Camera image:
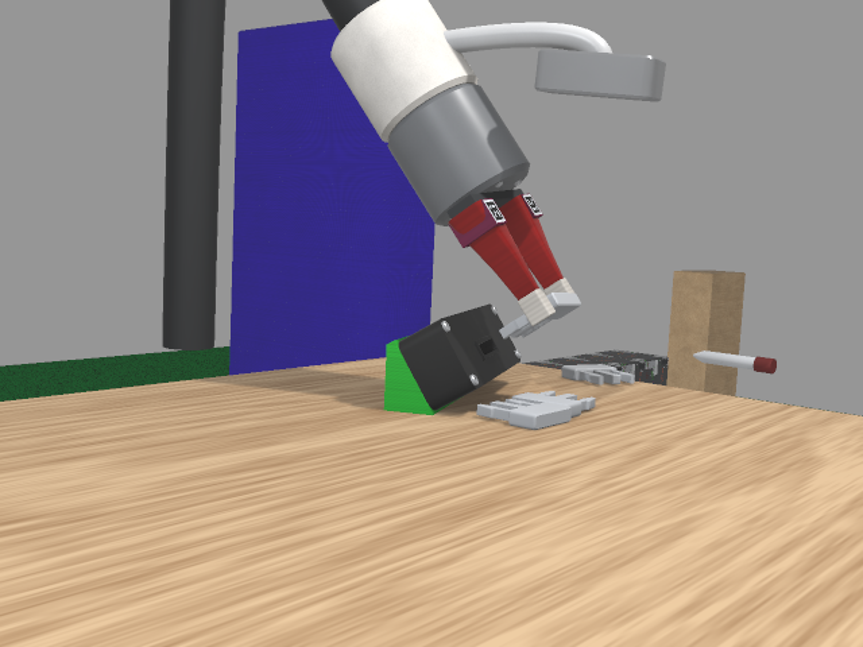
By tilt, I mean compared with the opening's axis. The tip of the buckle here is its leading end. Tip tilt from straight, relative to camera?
8.6° away from the camera.
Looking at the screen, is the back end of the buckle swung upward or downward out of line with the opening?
upward
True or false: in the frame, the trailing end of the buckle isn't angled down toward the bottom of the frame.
True
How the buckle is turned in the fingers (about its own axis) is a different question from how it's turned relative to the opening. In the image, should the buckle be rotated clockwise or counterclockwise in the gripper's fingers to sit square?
counterclockwise
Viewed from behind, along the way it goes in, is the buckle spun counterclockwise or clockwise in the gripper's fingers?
clockwise
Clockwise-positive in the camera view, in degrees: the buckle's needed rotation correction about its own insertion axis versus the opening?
-9.4°
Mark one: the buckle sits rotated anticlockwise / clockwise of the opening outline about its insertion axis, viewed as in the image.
clockwise
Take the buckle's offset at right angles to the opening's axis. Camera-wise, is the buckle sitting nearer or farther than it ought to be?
nearer
